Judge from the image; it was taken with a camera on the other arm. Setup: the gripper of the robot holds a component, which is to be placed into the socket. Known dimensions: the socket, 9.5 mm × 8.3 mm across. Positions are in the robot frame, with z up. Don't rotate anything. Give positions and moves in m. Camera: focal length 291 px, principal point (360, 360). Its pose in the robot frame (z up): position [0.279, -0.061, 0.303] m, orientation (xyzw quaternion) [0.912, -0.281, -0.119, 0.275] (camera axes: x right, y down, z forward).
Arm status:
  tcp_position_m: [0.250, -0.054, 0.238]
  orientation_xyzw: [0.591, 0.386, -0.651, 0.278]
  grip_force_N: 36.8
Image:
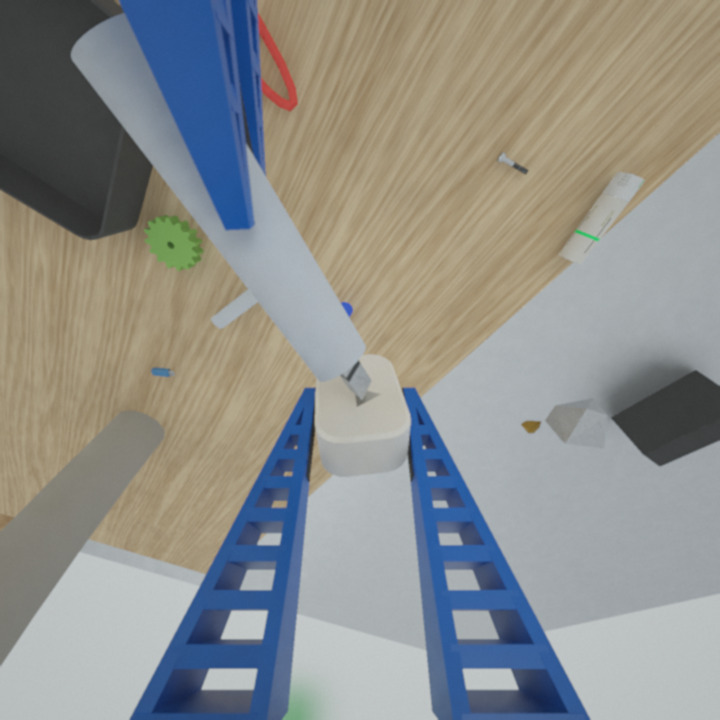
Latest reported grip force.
36.8 N
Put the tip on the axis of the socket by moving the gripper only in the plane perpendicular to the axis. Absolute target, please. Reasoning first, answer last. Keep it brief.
Now at [0.250, -0.054, 0.238]
Move by [0.001, 0.000, -0.001]
x: 0.250 + 0.001 = 0.251
y: -0.054 + 0.000 = -0.054
z: 0.238 - 0.001 = 0.237
Final answer: [0.251, -0.054, 0.237]
